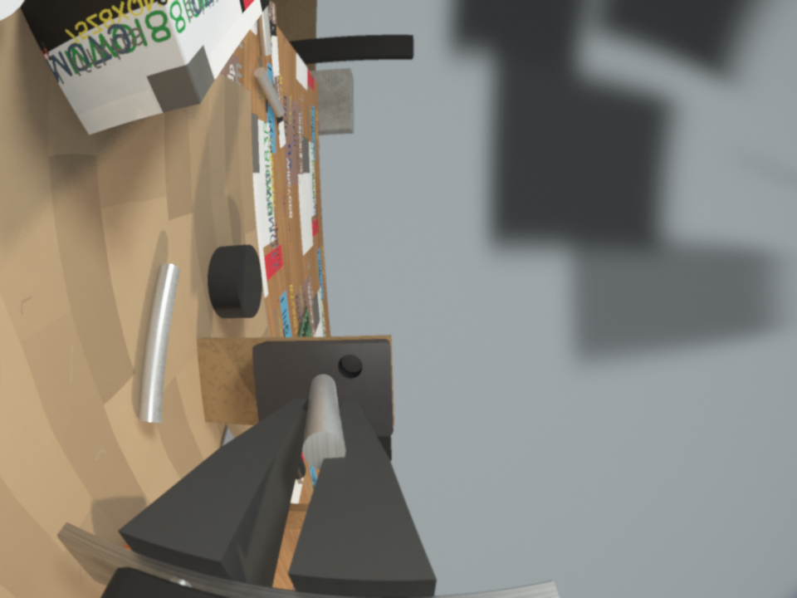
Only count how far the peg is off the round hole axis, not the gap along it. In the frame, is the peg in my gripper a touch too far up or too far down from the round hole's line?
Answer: down

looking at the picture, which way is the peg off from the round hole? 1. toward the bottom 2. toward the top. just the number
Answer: 1

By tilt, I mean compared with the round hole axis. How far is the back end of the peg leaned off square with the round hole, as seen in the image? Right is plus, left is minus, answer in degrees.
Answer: 9°

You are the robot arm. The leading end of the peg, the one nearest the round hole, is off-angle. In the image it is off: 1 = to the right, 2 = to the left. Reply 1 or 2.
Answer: 2

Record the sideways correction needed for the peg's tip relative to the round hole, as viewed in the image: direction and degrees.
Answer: Right, 9°

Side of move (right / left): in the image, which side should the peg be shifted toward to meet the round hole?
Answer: Right

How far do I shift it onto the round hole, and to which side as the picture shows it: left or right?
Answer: 11.4 mm to the right
